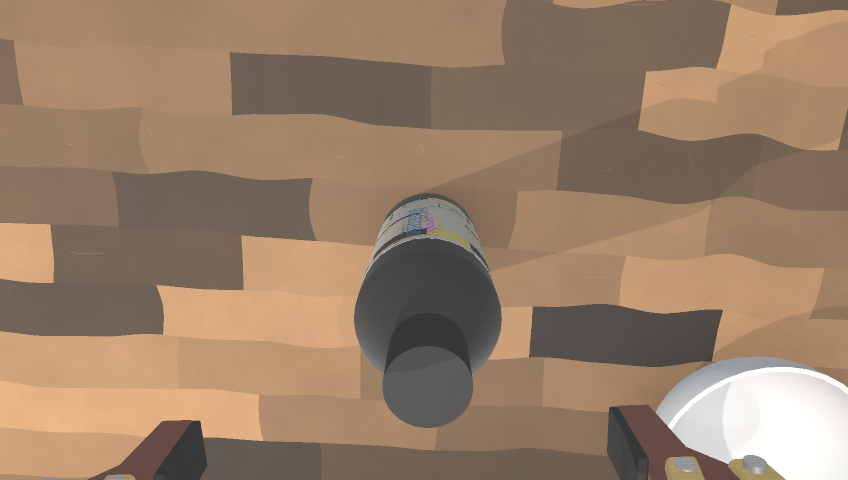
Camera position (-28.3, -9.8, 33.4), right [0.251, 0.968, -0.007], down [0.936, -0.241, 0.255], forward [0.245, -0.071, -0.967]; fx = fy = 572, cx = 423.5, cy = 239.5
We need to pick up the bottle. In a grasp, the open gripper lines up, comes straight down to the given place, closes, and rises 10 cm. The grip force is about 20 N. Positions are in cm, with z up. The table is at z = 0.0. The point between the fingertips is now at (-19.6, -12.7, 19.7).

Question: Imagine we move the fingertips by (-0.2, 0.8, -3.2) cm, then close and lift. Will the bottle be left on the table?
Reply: No

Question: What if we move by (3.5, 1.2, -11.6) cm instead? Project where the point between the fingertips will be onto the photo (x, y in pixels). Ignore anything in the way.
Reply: (458, 351)

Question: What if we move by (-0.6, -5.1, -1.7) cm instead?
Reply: (240, 421)

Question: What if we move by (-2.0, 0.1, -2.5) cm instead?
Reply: (392, 331)

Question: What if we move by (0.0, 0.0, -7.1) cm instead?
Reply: (411, 329)

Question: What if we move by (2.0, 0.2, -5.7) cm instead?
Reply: (428, 390)

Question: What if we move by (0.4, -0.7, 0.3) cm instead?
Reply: (383, 462)

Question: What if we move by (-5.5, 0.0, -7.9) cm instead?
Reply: (375, 193)
